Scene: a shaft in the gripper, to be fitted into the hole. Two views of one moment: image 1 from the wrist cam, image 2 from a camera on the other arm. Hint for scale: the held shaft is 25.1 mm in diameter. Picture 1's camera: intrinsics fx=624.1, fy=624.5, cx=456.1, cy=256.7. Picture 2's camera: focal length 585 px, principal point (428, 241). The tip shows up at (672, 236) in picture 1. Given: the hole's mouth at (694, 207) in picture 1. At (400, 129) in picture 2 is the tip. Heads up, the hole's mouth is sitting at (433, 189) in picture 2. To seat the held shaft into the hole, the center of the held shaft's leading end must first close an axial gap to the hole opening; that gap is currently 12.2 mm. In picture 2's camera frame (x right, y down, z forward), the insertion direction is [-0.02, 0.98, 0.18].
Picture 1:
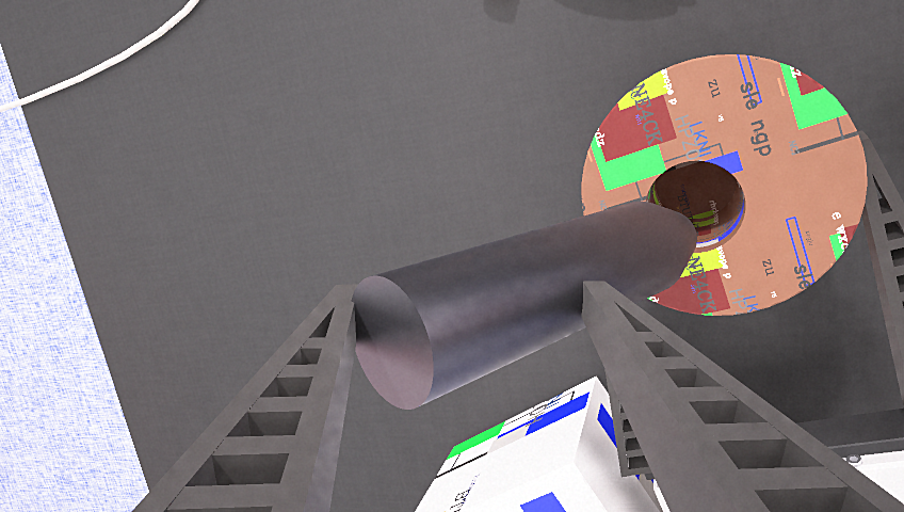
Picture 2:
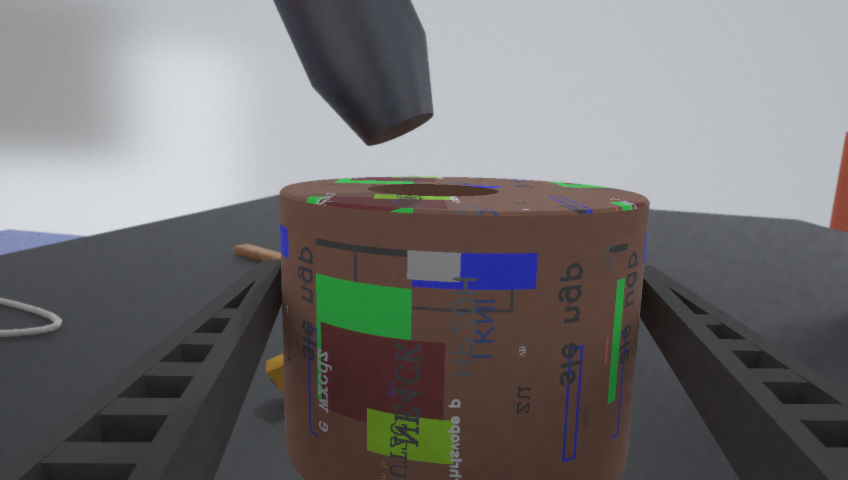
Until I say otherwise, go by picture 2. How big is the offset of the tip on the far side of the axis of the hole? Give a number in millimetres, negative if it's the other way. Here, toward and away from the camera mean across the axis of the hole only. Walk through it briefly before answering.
Tip at (400, 129), hole at (433, 189)
Gap along the axis ≈ 12.2 mm
Pushed straight in, it lands at (399, 190)
Its miss has a component of 1.8 px towards the camera
Scale that way ≈ 0.44 px/mm
Offset = 1.8 / 0.44 = 4.1 mm
Answer: -4.1
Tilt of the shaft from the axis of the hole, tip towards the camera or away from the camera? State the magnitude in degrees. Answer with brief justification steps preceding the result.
If it were straight, the shaft would be seen about 90° from end-on
It's seen about 100° from end-on
Its tail end leans 100 - 90 = 10° away from the camera, so its tip points towards the camera
Answer: Towards, 10 degrees
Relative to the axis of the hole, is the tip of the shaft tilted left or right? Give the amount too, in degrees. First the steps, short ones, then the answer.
Tip at (400, 129)
20 mm back along its center line: (358, 38)
If it were straight, that would be at (401, 25)
The difference has a component of 43.3 px left
At about 5.07 px/mm, that's 43.3 / 5.07 = 8.5 mm
Its tail end leans asin(8.5 / 20) = 25° that way, so its tip points right
Answer: Right, 25 degrees
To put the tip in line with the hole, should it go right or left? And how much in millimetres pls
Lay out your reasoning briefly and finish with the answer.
Tip at (400, 129), hole at (433, 189)
Gap along the axis ≈ 12.2 mm
Pushed straight in, it lands at (399, 190)
Its miss has a component of 33.8 px left
Scale that way ≈ 4.8 px/mm
Offset = 33.8 / 4.8 = 7.0 mm
Answer: Right, 7.0 mm
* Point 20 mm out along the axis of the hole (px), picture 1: (693, 222)
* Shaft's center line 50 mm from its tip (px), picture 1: (561, 278)
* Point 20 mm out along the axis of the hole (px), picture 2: (435, 92)
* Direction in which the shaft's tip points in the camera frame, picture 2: [0.41, 0.91, 0.02]
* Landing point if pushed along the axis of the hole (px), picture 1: (673, 227)
